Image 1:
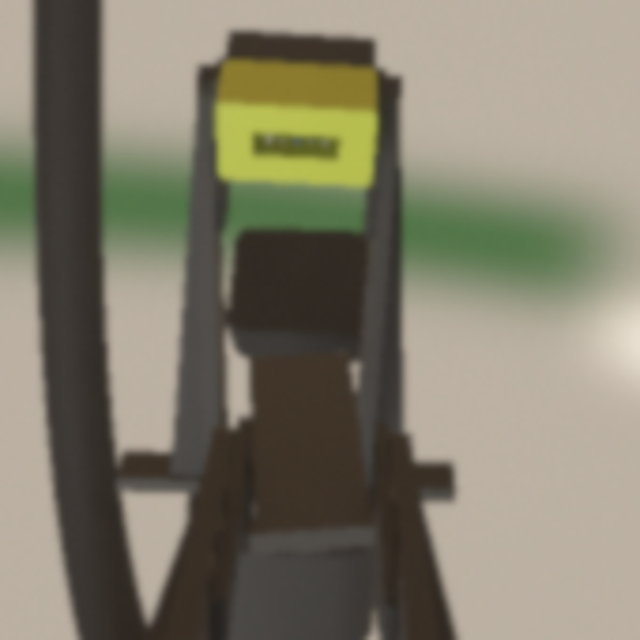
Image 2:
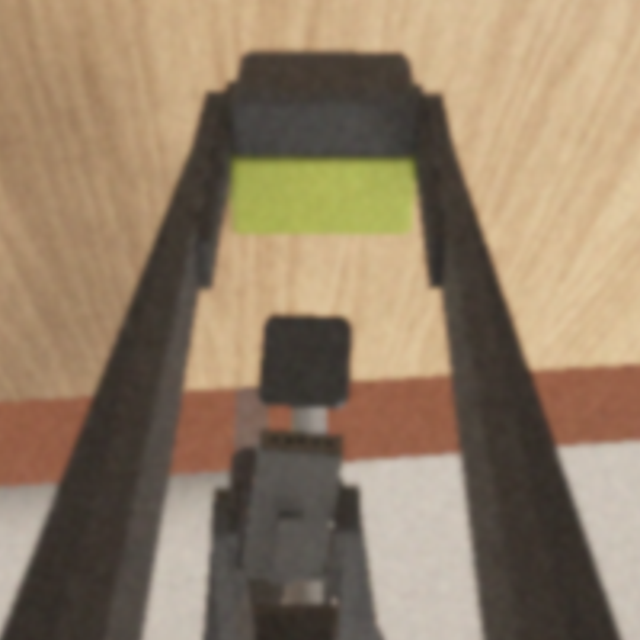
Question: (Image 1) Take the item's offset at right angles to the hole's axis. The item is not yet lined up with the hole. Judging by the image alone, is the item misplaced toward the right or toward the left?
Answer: Toward the right
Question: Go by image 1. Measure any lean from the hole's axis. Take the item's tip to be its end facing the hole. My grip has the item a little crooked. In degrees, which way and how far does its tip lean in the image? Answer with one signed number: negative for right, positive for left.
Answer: 7°
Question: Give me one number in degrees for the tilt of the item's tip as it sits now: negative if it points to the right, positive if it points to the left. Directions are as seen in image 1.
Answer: +7°
